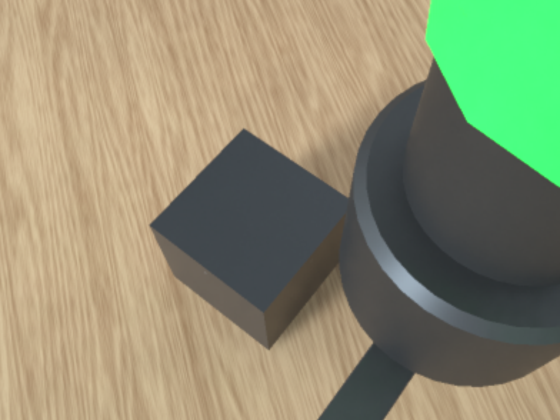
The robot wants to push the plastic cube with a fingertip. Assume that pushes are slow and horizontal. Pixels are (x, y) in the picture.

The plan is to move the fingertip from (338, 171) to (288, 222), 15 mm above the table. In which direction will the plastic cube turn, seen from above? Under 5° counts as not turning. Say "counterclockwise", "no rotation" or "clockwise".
no rotation
